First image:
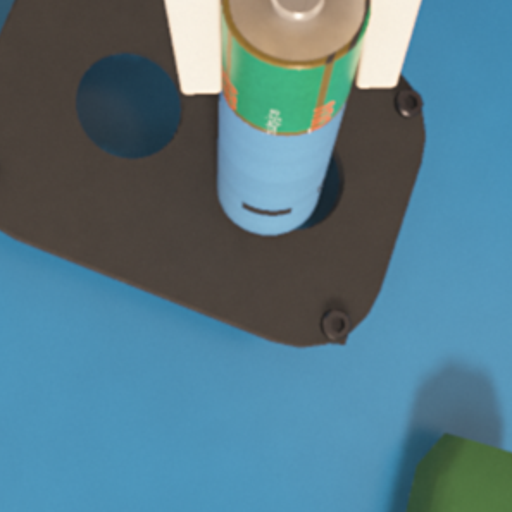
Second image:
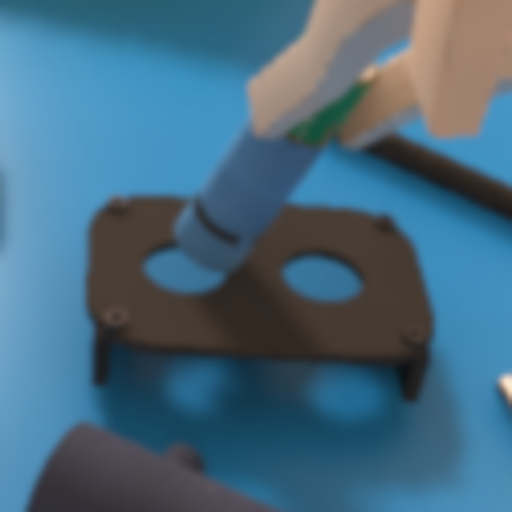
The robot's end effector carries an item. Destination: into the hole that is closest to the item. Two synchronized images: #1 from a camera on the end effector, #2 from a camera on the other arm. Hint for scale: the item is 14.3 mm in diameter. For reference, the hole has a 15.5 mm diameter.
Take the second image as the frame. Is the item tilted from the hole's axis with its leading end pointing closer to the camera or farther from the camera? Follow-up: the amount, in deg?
5 degrees farther
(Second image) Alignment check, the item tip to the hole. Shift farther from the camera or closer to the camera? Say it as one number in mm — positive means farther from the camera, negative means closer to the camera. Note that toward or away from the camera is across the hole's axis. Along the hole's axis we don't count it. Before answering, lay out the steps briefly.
The second image: leading end at [207, 244], hole at [185, 266]
The first image: leading end at [267, 187], hole at [295, 176]
Let g be the gap along the axis, d the offset away from the second image's camera, and s the offset to the right in the second image
s ≈ 3.6 mm
In the second image it looks 4.6 mm out along the axis: 0.8 g + 0.6 d - 0.01 s = 4.6
In the first image it looks -4.2 mm out along the axis: 0.39 g - 0.67 d - 0.63 s = -4.2
Solving: g = 2.5 mm, d = 4.4 mm
Answer: -4.4
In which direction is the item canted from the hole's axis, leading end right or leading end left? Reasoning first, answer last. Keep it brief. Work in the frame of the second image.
Leading end at [207, 244]
20 mm back along its center line: [258, 173]
If it were straight, that would be at [220, 155]
The difference has a component of 40.1 px right
At about 5.57 px/mm, that's 40.1 / 5.57 = 7.2 mm
Its rear end leans asin(7.2 / 20) = 21° that way, so its leading end points left
Answer: left
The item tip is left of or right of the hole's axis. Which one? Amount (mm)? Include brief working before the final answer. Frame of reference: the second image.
Leading end at [207, 244], hole at [185, 266]
Gap along the axis ≈ 2.5 mm
Pushed straight in, it lands at [206, 255]
Its miss has a component of 19.2 px right
Scale that way ≈ 5.31 px/mm
Offset = 19.2 / 5.31 = 3.6 mm
Answer: 3.6 mm right
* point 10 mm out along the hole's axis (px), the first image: [322, 167]
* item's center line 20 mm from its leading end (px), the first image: [276, 129]
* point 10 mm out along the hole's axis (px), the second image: [190, 223]
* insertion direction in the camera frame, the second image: [-0.06, 0.80, 0.59]
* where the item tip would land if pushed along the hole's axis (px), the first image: [261, 189]
